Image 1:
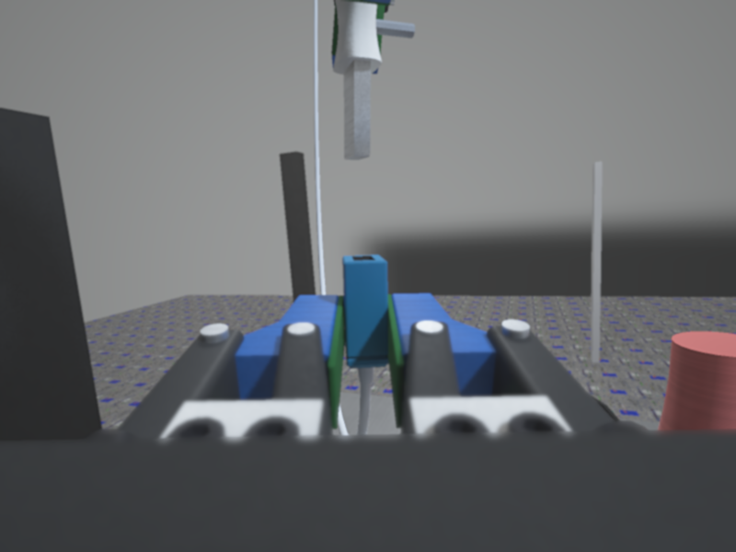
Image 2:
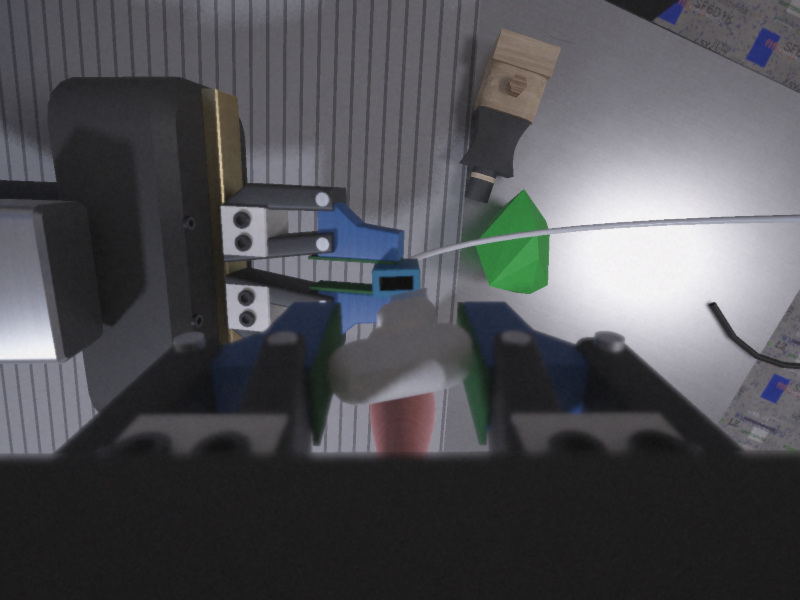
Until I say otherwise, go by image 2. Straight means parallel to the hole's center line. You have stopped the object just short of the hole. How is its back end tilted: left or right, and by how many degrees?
Left, 3°
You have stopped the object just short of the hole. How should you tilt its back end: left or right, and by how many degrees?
Right, 3°
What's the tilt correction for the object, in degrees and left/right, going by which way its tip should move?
3° left
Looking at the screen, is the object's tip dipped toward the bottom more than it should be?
No
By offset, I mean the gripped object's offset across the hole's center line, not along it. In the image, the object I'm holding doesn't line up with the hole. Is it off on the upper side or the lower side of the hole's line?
upper
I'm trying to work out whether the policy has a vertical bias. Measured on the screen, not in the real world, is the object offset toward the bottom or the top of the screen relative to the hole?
Top
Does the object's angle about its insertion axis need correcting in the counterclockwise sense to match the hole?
No.
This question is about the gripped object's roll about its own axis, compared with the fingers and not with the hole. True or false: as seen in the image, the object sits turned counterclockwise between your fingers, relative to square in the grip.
True
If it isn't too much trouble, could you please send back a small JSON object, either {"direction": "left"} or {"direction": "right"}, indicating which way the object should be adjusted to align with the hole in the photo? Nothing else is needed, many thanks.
{"direction": "left"}
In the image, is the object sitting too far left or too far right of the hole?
Right
